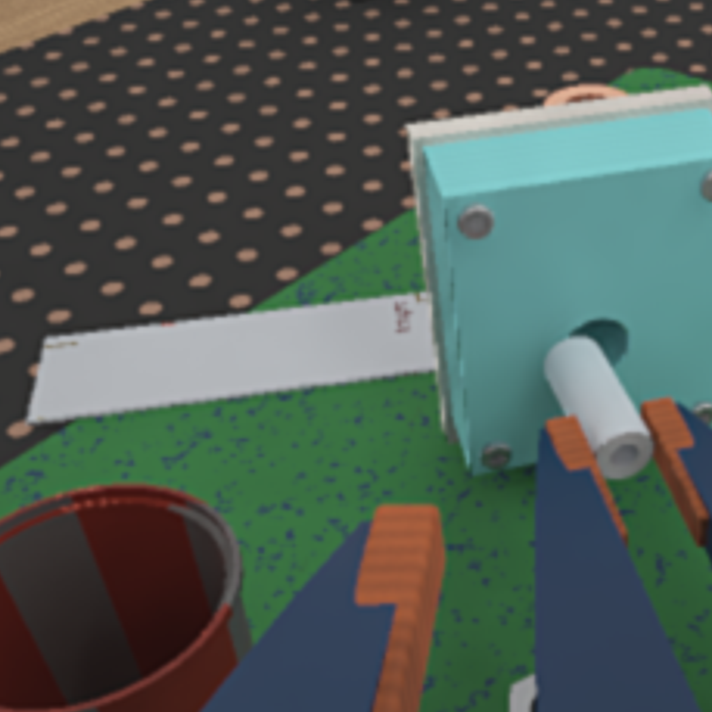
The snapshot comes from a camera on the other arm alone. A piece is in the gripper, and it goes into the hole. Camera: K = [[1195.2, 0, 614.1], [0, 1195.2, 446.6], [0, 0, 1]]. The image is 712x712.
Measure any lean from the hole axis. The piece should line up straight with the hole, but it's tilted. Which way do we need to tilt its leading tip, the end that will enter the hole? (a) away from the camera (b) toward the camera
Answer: a

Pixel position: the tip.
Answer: [572, 361]

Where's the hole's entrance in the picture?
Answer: [597, 348]

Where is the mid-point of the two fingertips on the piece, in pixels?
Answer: [608, 422]

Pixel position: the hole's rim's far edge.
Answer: [607, 371]

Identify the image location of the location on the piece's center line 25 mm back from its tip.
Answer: [615, 439]

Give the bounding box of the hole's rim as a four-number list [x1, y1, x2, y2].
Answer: [565, 320, 628, 375]

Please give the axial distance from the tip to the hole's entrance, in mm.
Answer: 2.7 mm

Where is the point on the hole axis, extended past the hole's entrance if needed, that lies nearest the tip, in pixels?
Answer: [600, 355]

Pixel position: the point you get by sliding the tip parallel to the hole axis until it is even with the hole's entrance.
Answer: [568, 354]

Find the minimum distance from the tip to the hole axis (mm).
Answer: 6.0 mm
